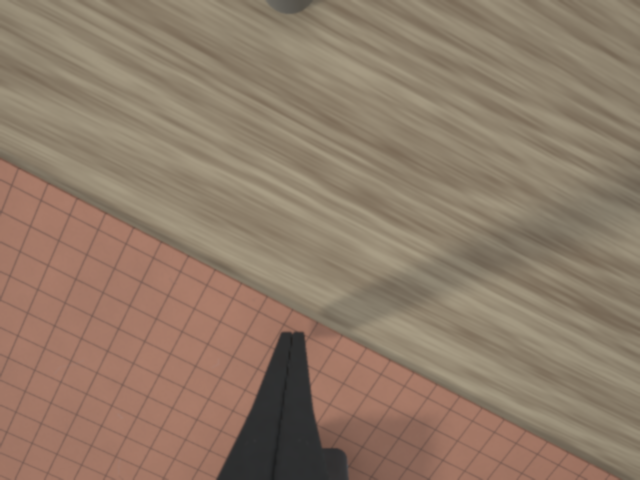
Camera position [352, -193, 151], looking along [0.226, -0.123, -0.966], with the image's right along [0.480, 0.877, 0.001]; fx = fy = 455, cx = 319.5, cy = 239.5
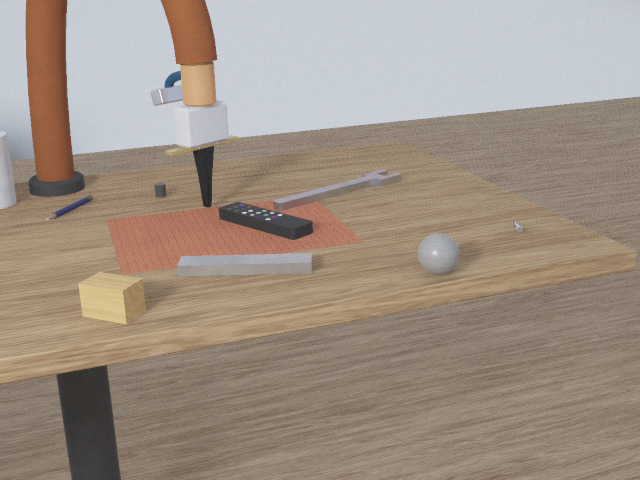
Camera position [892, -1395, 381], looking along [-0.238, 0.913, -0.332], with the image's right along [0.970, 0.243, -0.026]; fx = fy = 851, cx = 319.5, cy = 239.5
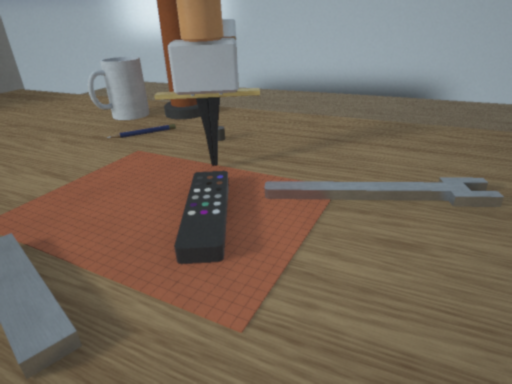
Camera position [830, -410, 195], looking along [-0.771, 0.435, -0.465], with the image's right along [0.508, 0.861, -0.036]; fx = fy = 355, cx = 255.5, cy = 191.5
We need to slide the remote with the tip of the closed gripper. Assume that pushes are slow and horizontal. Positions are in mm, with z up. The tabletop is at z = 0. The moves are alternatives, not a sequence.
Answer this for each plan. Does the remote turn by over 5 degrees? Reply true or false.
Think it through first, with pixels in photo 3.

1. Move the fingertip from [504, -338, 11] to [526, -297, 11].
Center of mass: [206, 209]
Path: [162, 209] to [207, 206]
The line of the push goes through the center of mass.
That leaves almost no lever to turn it.
Answer: false

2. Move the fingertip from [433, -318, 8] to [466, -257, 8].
Center of mass: [206, 209]
Path: [161, 182] to [218, 179]
Looking along the push, its line passes 72 mm left of the center of mass.
Pushing on the left turns it clockwise.
Answer: true

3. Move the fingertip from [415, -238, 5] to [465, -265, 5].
Center of mass: [206, 209]
Path: [214, 164] to [212, 183]
Looking along the push, its line passes 1 mm left of the center of mass.
That leaves almost no lever to turn it.
Answer: false

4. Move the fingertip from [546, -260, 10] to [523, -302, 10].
Center of mass: [206, 209]
Path: [248, 205] to [202, 207]
The line of the push goes through the center of mass.
That leaves almost no lever to turn it.
Answer: false

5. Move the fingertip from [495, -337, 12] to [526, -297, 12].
Center of mass: [206, 209]
Path: [160, 204] to [207, 206]
The line of the push goes through the center of mass.
That leaves almost no lever to turn it.
Answer: false

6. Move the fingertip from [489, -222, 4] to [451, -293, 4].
Center of mass: [206, 209]
Path: [252, 181] to [185, 185]
Looking along the push, its line passes 68 mm right of the center of mass.
Pushing on the right turns it counterclockwise.
Answer: true

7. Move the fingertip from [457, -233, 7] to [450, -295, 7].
Center of mass: [206, 209]
Path: [231, 172] to [184, 183]
Looking along the push, its line passes 75 mm right of the center of mass.
Pushing on the right turns it counterclockwise.
Answer: true

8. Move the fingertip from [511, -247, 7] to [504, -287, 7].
Center of mass: [206, 209]
Path: [242, 192] to [207, 199]
Looking along the push, its line passes 23 mm right of the center of mass.
Pushing on the right turns it counterclockwise.
Answer: true
